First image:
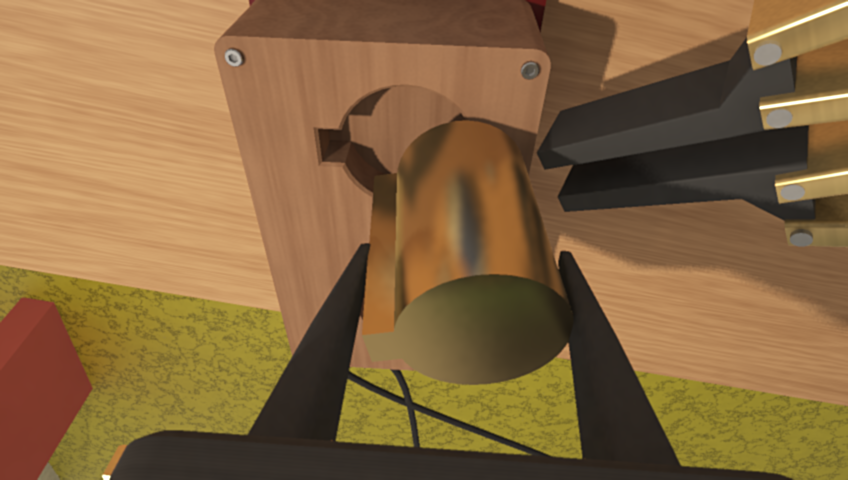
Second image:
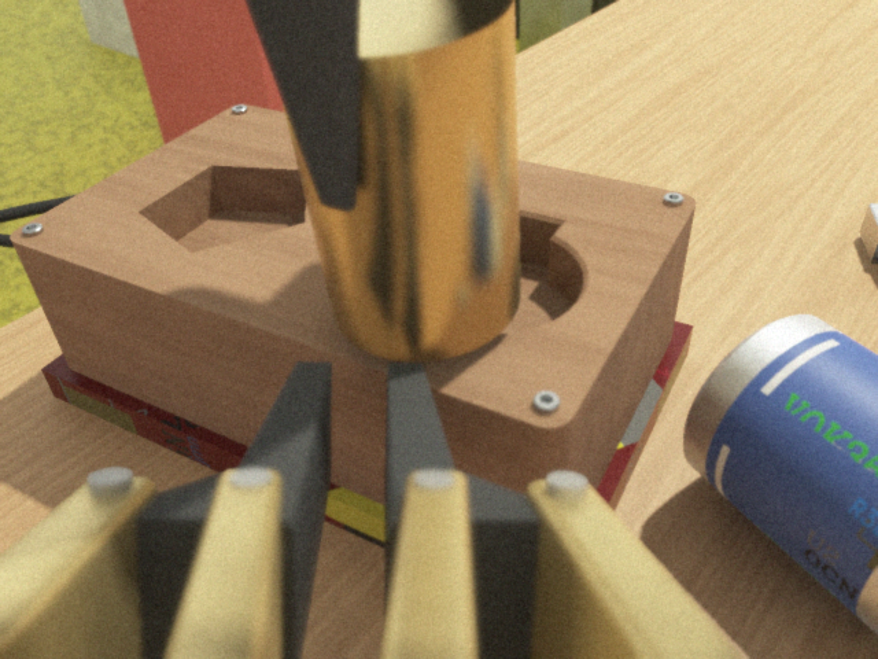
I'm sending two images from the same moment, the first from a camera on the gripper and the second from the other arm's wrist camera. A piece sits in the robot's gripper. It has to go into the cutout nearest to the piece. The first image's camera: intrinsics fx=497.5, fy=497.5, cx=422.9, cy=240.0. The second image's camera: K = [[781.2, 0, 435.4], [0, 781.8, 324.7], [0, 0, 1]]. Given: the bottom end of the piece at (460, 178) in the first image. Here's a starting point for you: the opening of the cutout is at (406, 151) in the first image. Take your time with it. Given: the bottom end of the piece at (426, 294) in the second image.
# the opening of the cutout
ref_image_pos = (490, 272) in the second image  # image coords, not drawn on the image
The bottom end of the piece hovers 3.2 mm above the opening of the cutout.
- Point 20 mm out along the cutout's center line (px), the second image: (490, 194)
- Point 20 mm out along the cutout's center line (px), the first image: (401, 189)
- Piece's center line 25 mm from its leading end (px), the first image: (468, 230)
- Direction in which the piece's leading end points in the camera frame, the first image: [-0.03, -0.67, 0.74]
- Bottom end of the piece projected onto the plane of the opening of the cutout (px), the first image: (460, 172)
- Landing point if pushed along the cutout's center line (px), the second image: (426, 307)
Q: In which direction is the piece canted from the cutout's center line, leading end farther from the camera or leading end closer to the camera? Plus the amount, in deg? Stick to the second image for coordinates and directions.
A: 4° farther
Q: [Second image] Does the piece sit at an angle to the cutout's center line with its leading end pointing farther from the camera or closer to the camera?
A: Farther
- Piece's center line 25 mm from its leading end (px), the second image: (413, 194)
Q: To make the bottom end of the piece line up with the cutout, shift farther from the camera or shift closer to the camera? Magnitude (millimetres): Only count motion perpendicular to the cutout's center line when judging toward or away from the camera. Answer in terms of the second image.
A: 11.8 mm farther
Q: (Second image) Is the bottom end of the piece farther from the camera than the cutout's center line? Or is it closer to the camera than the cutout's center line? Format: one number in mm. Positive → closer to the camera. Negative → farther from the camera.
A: 11.8
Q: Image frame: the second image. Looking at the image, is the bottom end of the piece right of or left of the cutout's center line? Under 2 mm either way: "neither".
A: Left
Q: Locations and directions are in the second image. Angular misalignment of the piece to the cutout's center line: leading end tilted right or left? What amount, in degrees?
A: 2° right
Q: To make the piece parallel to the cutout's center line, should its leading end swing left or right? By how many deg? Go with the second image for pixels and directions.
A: 2° left
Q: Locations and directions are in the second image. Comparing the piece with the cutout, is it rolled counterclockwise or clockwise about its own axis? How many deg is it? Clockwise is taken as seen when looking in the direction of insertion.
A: 10° counterclockwise
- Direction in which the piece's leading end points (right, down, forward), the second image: [0.09, 0.74, 0.67]
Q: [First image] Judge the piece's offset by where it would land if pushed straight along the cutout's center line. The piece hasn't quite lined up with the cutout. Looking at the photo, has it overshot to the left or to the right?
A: It has overshot to the right.
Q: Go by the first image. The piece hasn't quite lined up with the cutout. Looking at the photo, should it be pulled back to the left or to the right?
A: It should be pulled back to the left.
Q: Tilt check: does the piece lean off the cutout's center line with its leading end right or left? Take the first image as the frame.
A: Left
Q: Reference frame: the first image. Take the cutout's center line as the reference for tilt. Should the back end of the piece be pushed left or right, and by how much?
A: Left, 4°
